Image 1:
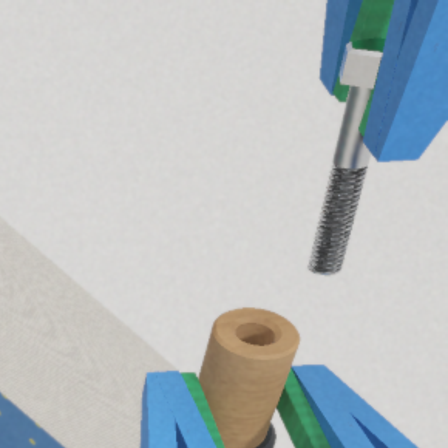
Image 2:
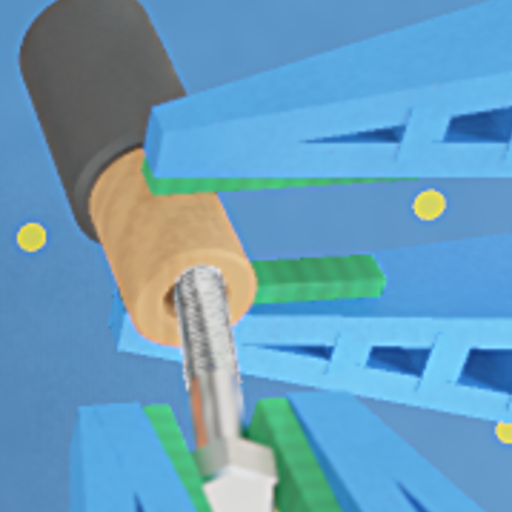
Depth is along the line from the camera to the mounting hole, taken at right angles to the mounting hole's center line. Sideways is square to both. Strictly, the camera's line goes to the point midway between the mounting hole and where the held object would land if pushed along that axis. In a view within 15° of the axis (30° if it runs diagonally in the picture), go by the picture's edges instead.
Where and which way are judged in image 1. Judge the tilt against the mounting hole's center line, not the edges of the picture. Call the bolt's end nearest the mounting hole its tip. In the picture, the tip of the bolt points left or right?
right

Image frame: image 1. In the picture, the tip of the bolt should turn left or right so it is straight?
left

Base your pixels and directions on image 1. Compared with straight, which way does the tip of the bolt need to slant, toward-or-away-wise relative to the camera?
Away from the camera

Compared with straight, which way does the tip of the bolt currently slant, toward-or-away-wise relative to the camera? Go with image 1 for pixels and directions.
Toward the camera

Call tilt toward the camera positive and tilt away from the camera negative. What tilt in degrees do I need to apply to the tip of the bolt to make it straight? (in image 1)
-8°

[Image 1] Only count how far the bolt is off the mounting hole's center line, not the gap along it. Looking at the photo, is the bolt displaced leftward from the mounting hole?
No

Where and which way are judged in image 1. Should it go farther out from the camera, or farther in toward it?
Farther in toward the camera, 6 mm.

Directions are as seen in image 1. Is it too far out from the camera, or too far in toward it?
Too far out from the camera, 6 mm.

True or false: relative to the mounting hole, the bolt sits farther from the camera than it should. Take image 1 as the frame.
True
